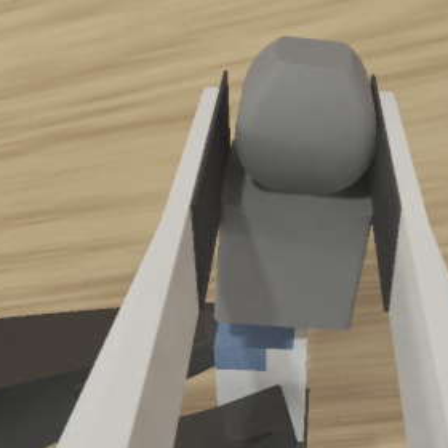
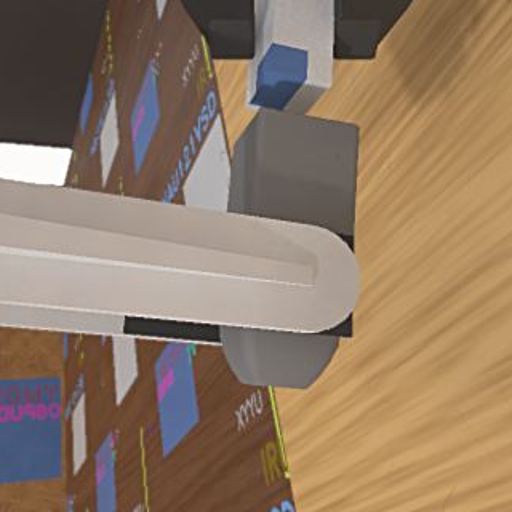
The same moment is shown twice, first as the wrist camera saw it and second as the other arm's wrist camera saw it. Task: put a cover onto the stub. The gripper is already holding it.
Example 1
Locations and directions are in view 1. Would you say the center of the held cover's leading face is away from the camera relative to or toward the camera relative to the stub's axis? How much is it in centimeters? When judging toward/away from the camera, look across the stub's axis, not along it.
away, 0.25 cm

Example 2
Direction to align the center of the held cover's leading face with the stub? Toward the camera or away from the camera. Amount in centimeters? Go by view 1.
toward, 0.25 cm

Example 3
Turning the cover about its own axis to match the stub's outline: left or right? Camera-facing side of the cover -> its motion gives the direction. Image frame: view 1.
left

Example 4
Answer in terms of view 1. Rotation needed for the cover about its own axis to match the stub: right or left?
left

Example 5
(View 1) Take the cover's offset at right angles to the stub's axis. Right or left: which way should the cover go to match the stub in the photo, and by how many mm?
Left, 3.7 mm

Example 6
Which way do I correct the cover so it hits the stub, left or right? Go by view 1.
left
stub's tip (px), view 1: (263, 322)
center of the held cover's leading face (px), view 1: (284, 287)
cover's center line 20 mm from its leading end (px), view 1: (296, 196)
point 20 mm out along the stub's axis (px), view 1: (262, 234)
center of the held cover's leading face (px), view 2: (292, 135)
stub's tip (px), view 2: (286, 96)
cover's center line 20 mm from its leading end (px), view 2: (284, 239)
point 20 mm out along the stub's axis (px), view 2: (280, 198)
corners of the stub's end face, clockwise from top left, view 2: (270, 70), (331, 84), (300, 119), (245, 108)
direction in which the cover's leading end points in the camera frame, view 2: [0.08, -0.96, 0.26]
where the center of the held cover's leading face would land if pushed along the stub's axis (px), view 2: (294, 107)
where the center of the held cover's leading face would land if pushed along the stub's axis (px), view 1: (284, 311)
